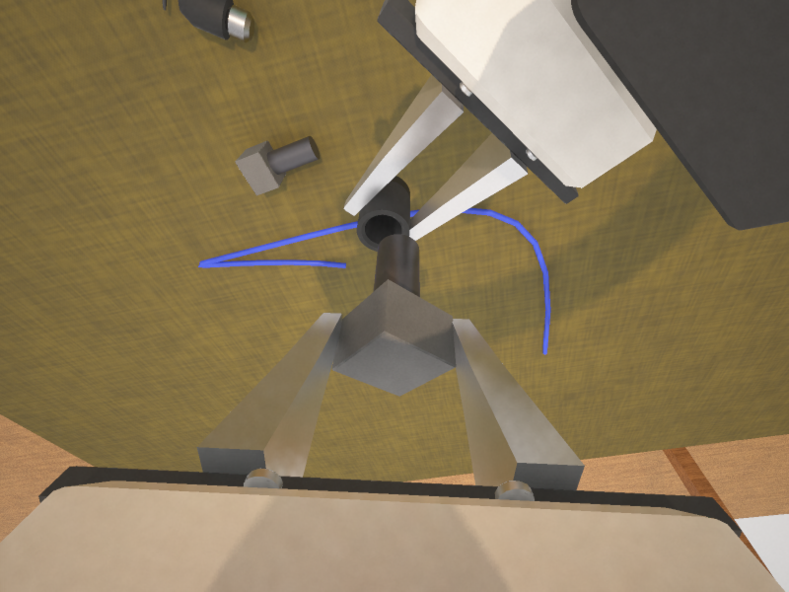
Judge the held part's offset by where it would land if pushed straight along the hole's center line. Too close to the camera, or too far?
Too close.
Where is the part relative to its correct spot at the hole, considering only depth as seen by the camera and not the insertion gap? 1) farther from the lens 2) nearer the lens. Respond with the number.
2
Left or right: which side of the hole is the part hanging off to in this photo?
right
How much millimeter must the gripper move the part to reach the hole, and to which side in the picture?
7.3 mm to the left
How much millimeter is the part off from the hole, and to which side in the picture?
7.3 mm to the right
